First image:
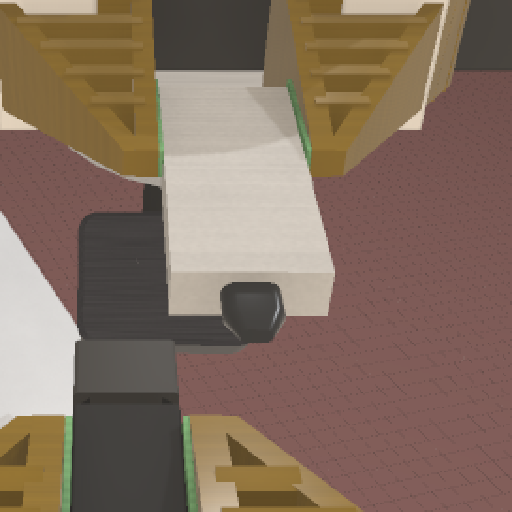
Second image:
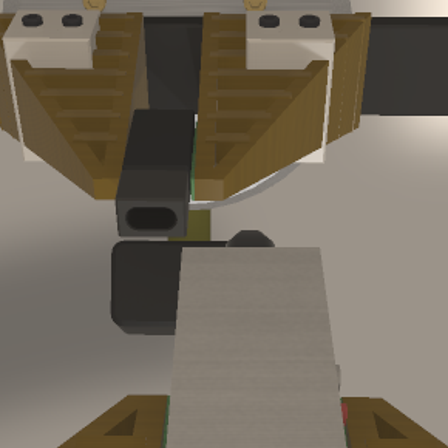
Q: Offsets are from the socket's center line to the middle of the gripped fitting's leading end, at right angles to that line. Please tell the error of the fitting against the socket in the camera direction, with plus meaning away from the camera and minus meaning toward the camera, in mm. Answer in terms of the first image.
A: +2.5 mm

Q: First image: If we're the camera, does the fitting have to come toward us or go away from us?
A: toward us

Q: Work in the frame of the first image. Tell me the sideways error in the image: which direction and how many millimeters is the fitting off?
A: Right, 15.5 mm

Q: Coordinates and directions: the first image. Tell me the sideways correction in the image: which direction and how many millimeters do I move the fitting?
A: Left, 15.5 mm

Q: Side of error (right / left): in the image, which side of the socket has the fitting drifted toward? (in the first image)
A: Right
